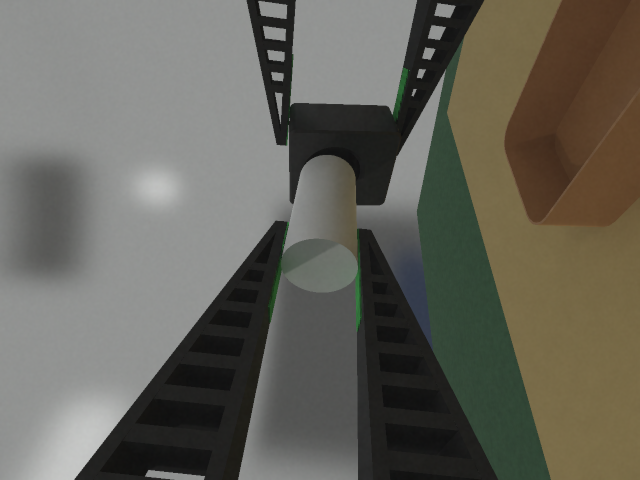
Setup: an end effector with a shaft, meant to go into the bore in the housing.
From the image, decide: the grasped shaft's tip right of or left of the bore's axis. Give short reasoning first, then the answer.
Leading end at (327, 180), bore at (333, 174)
Gap along the axis ≈ 4.0 mm
Pushed straight in, it lands at (327, 174)
Its miss has a component of 6.3 px left
Scale that way ≈ 2.11 px/mm
Offset = 6.3 / 2.11 = 3.0 mm
Answer: Left

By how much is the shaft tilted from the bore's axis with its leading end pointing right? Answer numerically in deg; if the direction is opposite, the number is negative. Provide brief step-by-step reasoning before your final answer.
Leading end at (327, 180)
50 mm back along its center line: (320, 255)
If it were straight, that would be at (337, 265)
The difference has a component of 14.9 px left
At about 2.82 px/mm, that's 14.9 / 2.82 = 5.3 mm
Its rear end leans asin(5.3 / 50) = 6° that way, so its leading end points right
Answer: 6

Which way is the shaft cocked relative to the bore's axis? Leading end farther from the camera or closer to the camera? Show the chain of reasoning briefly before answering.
If it were straight, the shaft would be seen about 38° from end-on
It's seen about 31° from end-on
Its rear end leans 38 - 31 = 7° closer to the camera, so its leading end points farther from the camera
Answer: Farther

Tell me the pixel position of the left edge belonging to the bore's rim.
(306, 178)

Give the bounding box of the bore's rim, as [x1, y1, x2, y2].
[305, 151, 360, 195]

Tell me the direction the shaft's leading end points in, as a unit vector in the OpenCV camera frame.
[0.07, -0.63, 0.77]
